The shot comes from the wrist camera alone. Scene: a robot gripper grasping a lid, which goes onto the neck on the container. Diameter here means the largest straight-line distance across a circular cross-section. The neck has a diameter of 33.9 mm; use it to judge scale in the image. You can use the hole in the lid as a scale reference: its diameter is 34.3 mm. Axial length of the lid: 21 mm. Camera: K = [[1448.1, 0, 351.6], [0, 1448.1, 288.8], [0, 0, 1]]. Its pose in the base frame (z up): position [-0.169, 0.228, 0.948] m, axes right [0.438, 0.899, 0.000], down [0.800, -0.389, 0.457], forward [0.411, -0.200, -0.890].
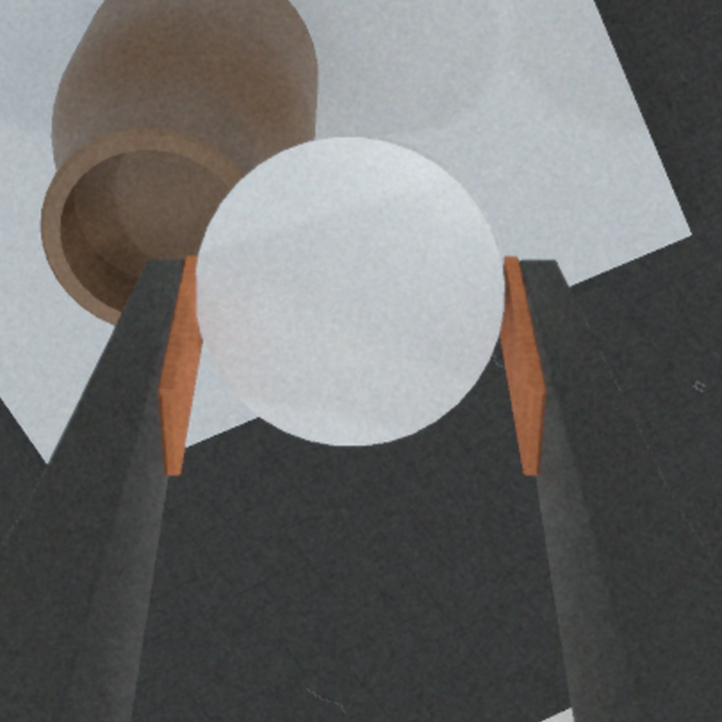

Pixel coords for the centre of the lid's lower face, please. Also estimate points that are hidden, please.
(361, 276)
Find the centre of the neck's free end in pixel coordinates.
(153, 237)
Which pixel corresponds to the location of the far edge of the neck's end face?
(144, 331)
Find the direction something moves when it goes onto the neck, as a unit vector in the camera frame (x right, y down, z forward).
[0.00, -0.46, 0.89]
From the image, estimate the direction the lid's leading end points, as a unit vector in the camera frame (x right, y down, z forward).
[0.09, -0.11, 0.99]
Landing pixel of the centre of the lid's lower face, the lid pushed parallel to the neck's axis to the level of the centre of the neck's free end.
(361, 235)
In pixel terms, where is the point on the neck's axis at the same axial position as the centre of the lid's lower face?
(142, 278)
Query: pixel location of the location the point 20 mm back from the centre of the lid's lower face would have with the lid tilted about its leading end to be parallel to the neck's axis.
(362, 346)
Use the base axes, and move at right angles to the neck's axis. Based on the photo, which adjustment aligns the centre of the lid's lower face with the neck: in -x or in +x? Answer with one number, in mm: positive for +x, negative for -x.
-13.2
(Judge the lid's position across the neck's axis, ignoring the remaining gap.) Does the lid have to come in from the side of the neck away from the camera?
No
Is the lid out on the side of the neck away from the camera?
No
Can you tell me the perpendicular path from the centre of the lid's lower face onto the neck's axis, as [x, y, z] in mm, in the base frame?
[-13.2, -27.7, 0.0]
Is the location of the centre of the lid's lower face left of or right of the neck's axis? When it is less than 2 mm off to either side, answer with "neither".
right
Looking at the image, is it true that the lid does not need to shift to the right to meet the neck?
Yes
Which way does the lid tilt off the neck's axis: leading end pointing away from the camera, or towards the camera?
away
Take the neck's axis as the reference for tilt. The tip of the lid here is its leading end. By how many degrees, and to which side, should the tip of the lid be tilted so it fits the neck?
8° to the left
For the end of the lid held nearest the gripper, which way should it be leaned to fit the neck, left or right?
right
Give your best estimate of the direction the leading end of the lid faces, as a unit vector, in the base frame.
[0.36, -0.08, -0.93]
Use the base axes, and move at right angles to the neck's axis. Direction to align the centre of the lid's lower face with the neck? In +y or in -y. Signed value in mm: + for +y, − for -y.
-27.7
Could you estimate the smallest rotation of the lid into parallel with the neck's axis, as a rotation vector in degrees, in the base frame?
[4, 21, 0]
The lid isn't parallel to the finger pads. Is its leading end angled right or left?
right
